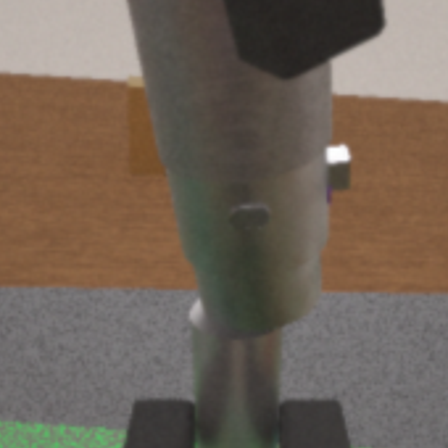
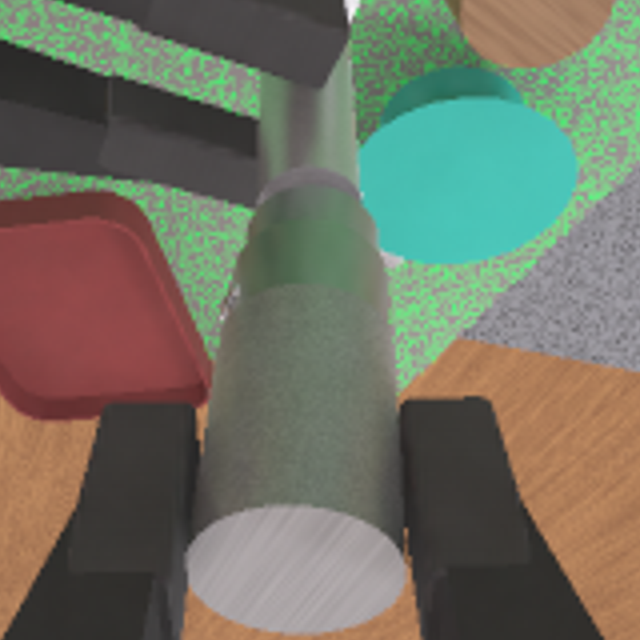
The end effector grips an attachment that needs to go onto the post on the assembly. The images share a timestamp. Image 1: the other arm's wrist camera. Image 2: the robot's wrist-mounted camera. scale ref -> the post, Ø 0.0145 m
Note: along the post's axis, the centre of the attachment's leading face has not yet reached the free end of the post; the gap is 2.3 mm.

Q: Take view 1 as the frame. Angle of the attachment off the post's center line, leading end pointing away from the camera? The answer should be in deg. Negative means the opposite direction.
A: 6
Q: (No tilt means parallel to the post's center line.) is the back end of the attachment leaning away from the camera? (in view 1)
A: no
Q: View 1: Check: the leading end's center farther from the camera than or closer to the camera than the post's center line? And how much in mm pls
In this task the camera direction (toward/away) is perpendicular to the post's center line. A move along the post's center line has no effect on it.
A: 2.1 mm farther
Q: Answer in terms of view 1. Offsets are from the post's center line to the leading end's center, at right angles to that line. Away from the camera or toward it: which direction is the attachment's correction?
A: Toward the camera.
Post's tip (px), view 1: [237, 313]
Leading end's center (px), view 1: [260, 293]
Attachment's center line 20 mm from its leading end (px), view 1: [247, 168]
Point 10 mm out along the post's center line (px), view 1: [237, 252]
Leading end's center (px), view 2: [312, 240]
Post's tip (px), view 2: [309, 207]
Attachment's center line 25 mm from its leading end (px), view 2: [306, 361]
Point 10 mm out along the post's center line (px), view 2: [311, 259]
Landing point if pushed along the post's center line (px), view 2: [312, 229]
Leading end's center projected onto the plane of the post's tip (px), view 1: [260, 306]
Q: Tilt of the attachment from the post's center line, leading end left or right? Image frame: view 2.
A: Right
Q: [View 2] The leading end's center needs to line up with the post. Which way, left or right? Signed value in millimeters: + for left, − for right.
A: 0.3
